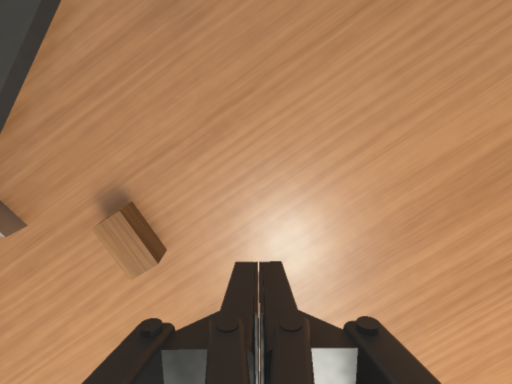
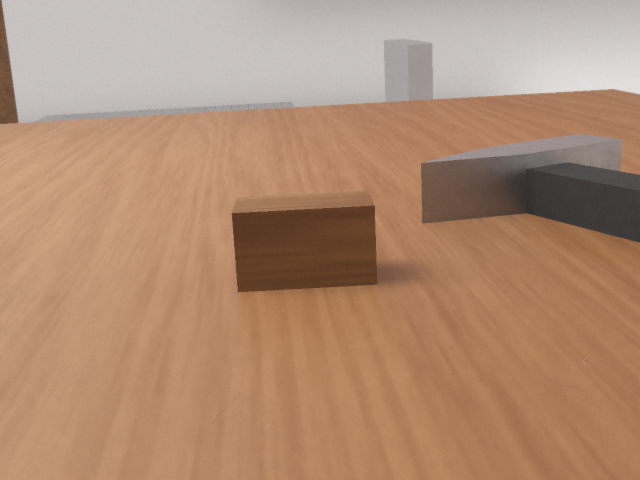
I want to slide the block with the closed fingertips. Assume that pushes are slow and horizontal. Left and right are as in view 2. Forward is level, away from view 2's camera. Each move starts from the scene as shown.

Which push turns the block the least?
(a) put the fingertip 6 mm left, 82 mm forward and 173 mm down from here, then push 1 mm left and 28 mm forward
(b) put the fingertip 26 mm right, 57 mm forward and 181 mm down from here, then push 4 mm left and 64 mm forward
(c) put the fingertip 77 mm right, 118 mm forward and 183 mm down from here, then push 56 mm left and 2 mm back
(c)

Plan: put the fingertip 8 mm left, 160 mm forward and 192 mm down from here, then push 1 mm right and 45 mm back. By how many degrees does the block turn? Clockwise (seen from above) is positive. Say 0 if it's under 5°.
-48

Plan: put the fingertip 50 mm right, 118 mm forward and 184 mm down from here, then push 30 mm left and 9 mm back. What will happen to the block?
It slides, and turns clockwise by about 20° (seen from above).

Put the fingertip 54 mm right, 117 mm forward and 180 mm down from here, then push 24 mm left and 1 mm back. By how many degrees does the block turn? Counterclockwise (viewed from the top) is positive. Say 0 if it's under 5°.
0

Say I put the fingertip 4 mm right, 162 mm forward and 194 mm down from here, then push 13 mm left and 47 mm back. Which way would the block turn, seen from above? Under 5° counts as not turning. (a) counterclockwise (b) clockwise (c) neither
a

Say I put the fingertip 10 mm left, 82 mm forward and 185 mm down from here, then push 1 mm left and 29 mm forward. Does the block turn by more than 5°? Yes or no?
Yes
